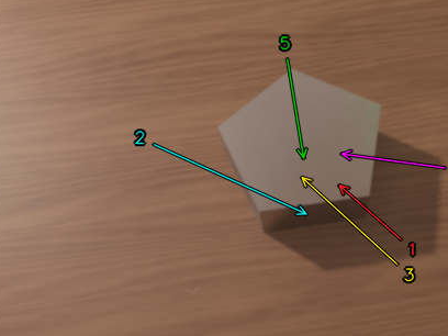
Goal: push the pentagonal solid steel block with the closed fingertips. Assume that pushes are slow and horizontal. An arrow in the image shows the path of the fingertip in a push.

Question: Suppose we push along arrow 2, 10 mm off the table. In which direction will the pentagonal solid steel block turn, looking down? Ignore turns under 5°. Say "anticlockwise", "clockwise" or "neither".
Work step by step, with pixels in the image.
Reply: The push goes from (153, 144) to (306, 213).
In the image, it goes mostly right.
The center of mass is at (304, 151).
The push's line passes below the center of mass.
Pushing right, below the center of mass, turns it counterclockwise.
Answer: anticlockwise
